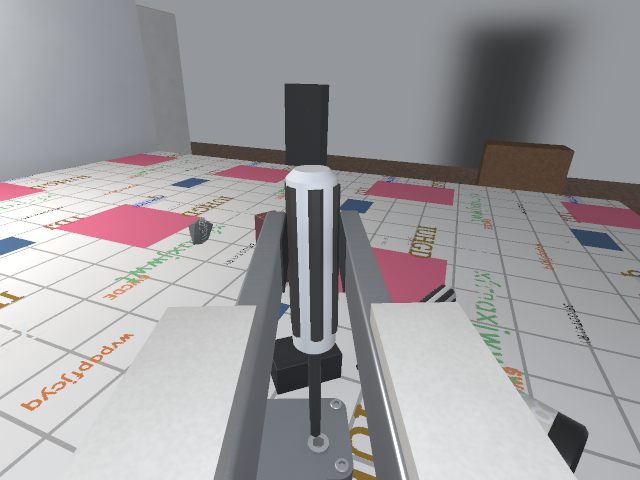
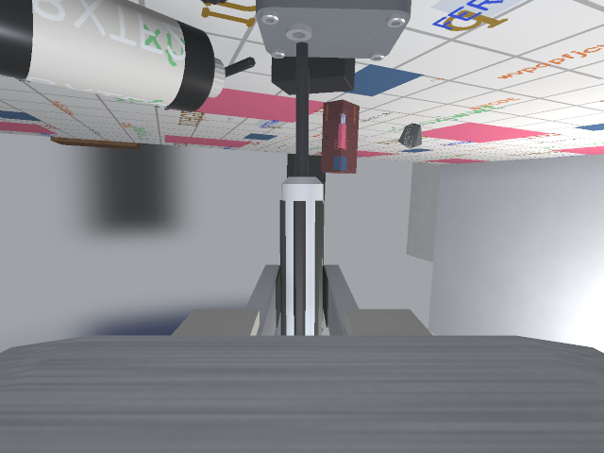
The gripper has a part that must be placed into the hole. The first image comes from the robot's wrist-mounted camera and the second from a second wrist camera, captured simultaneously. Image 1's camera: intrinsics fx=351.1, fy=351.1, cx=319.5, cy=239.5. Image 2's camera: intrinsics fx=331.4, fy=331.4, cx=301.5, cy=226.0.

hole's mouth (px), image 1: (318, 442)
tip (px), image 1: (315, 432)
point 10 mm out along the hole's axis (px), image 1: (318, 427)
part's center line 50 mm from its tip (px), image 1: (314, 354)
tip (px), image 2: (302, 44)
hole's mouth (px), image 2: (298, 35)
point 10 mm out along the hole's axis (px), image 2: (298, 61)
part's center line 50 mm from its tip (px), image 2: (302, 165)
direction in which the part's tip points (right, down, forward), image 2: [0.00, -0.99, -0.12]
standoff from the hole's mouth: 1.9 mm
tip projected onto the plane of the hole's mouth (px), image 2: (302, 39)
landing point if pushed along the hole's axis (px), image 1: (315, 435)
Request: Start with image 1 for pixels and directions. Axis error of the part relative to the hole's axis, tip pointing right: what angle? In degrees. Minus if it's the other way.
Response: 1.7
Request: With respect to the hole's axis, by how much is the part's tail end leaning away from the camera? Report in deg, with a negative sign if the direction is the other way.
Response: 0.0
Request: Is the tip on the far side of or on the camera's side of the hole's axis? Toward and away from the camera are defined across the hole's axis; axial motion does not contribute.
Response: far side
